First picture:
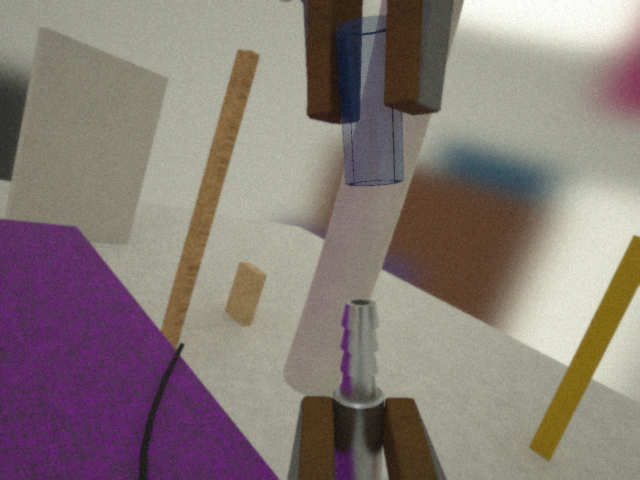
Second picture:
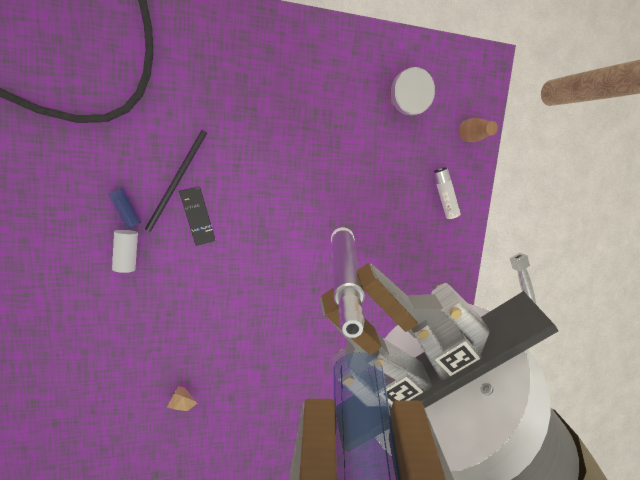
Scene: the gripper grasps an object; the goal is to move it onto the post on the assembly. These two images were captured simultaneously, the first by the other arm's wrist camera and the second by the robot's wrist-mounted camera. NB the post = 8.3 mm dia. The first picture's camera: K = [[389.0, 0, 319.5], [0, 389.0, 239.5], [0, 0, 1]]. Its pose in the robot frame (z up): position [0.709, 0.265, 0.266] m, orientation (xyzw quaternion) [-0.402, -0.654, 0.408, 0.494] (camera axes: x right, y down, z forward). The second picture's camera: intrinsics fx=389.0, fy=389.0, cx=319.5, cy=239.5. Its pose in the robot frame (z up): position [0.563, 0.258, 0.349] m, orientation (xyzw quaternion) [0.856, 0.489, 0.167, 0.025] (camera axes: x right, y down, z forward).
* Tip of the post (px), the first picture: [360, 302]
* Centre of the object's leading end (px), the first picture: [374, 182]
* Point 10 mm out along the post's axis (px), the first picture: [361, 255]
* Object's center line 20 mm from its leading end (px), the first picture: [370, 83]
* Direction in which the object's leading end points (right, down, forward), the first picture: [0.07, 0.97, 0.23]
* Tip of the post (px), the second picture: [352, 329]
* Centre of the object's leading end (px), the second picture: [357, 369]
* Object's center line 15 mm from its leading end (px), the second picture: [362, 422]
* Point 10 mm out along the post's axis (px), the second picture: [354, 348]
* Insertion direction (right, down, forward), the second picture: [0.01, -0.36, 0.93]
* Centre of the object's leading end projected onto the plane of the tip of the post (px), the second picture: [351, 315]
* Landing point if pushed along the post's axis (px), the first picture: [371, 297]

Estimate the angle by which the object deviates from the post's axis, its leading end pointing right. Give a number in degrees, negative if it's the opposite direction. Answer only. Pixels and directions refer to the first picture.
4

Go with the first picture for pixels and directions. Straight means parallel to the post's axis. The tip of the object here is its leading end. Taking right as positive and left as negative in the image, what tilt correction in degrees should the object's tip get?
-4°

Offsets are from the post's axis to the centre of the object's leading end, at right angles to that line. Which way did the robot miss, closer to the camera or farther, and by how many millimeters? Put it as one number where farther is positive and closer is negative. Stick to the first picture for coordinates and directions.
+4 mm

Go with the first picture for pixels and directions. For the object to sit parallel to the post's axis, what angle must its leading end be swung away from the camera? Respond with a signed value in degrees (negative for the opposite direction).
-6

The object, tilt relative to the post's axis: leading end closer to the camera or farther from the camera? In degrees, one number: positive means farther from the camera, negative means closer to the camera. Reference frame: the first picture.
6
